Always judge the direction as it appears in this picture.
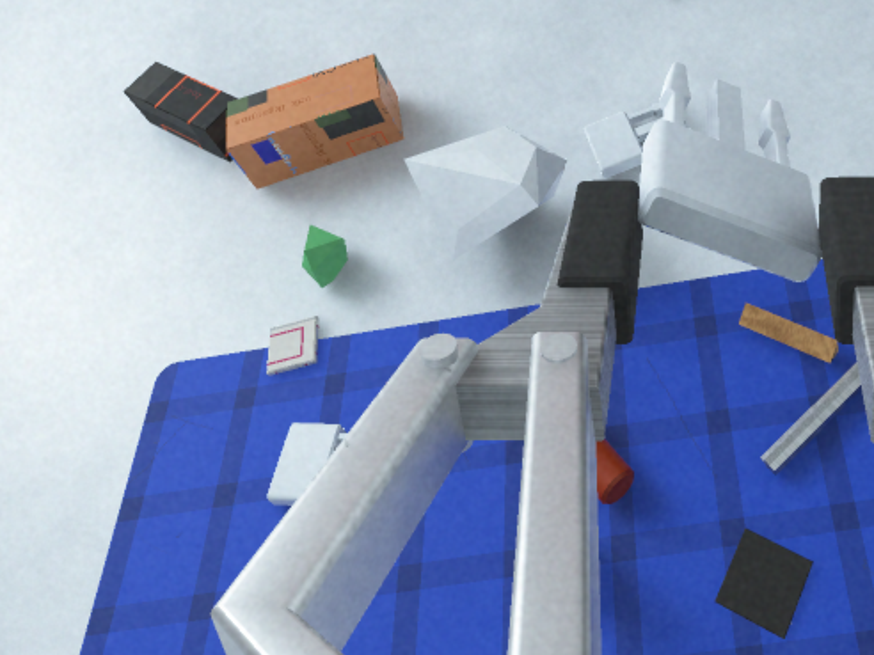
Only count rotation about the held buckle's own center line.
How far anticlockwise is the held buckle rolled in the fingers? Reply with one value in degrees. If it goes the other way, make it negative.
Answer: -26
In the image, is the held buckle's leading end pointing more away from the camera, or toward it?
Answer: Away
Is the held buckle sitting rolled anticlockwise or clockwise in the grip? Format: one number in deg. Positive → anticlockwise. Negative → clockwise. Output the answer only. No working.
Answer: -26
